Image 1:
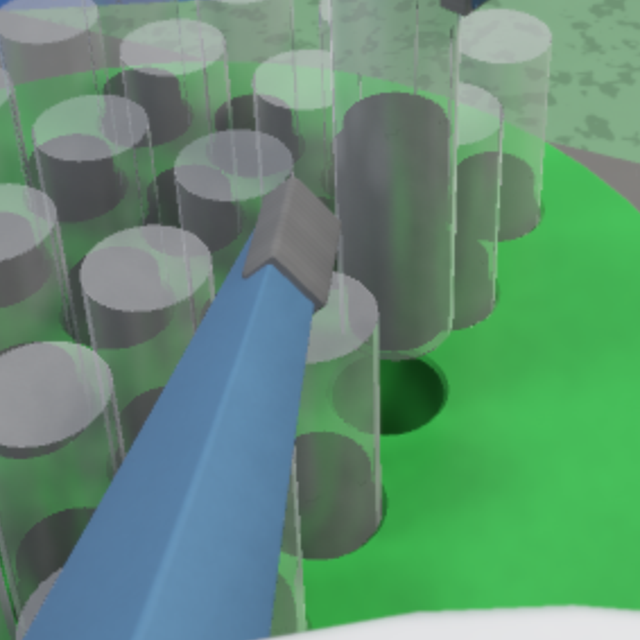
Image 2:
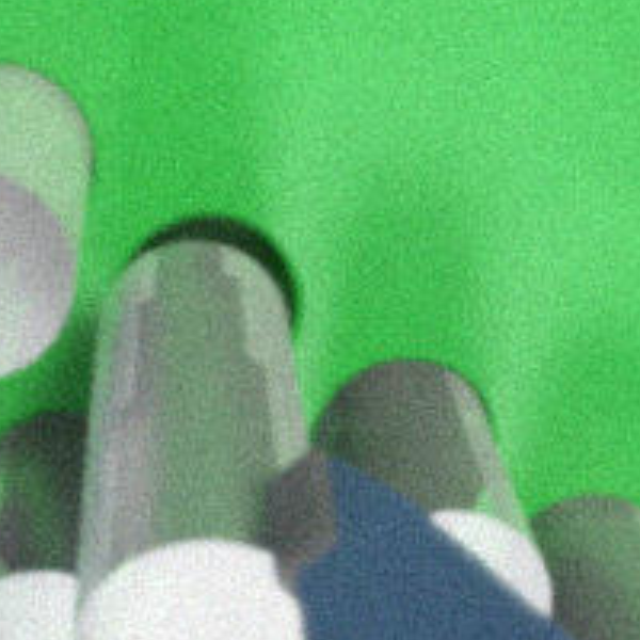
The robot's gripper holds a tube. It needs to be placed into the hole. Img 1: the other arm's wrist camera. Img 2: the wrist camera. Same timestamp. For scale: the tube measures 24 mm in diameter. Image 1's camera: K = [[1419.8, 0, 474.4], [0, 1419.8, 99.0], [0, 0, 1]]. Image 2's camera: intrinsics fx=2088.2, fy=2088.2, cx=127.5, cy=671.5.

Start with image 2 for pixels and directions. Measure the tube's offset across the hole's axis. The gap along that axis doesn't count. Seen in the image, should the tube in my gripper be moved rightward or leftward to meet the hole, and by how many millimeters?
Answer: Rightward, 2 mm
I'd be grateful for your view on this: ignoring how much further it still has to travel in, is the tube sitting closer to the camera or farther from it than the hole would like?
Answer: closer
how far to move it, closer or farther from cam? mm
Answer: farther, 3 mm
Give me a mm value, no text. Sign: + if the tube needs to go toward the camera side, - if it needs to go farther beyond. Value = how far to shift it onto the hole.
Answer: -3
